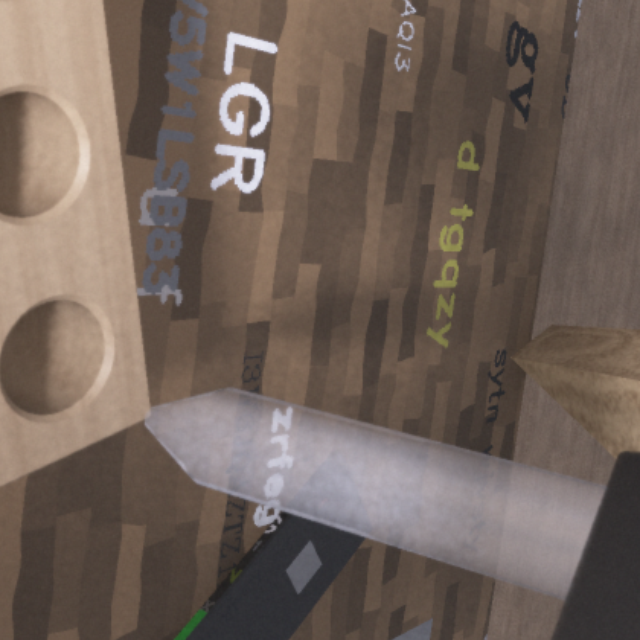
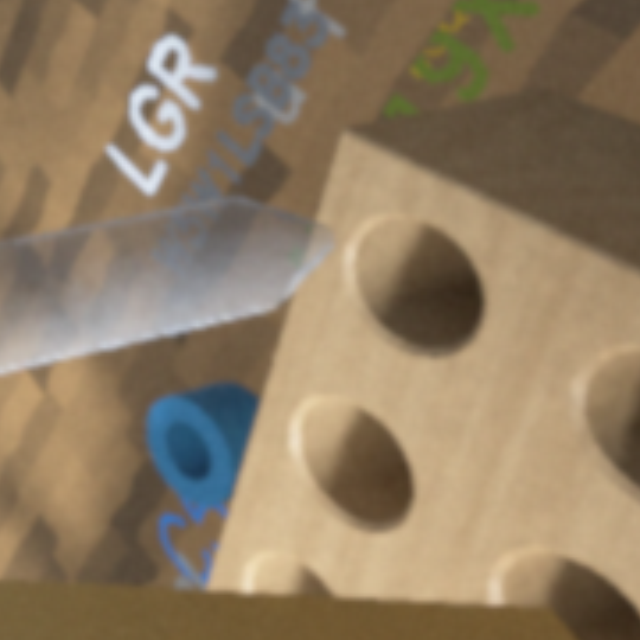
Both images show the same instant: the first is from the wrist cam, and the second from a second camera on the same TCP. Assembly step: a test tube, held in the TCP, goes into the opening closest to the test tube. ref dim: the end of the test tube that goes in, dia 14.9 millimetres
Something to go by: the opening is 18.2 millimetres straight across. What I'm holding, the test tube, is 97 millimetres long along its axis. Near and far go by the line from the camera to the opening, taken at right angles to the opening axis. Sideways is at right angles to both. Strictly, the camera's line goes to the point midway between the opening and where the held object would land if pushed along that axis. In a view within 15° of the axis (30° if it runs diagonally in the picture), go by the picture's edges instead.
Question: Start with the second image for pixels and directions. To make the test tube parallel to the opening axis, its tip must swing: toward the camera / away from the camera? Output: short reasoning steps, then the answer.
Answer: Tip at x=322, y=237
30 mm back along its center line: x=142, y=275
If it were straight, that would be at x=149, y=280
The difference has a component of 4.9 px away from the camera
At about 5.58 px/mm, that's 4.9 / 5.58 = 0.9 mm
Its rear end leans asin(0.9 / 30) = 2° that way, so its tip points toward the camera
Answer: away

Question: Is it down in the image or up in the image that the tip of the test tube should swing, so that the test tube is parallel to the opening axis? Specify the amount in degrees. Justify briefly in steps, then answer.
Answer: Tip at x=322, y=237
30 mm back along its center line: x=142, y=275
If it were straight, that would be at x=149, y=280
The difference has a component of 6.3 px up in the image
At about 8.33 px/mm, that's 6.3 / 8.33 = 0.8 mm
Its rear end leans asin(0.8 / 30) = 2° that way, so its tip points down in the image
Answer: up, 2°

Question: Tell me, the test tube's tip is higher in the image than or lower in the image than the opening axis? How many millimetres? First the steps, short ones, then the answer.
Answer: Tip at x=322, y=237, opening at x=410, y=284
Gap along the axis ≈ 14.4 mm
Pushed straight in, it lands at x=397, y=218
Its miss has a component of 67.9 px up in the image
Scale that way ≈ 7.7 px/mm
Offset = 67.9 / 7.7 = 8.8 mm
Answer: higher, 8.8 mm
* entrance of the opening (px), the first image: x=59, y=358
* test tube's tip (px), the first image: x=154, y=417
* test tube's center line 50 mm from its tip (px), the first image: x=429, y=497
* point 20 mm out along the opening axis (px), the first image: x=151, y=387
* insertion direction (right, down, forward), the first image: [-0.88, -0.18, 0.44]
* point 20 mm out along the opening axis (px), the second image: x=304, y=313
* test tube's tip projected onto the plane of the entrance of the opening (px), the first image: x=90, y=396
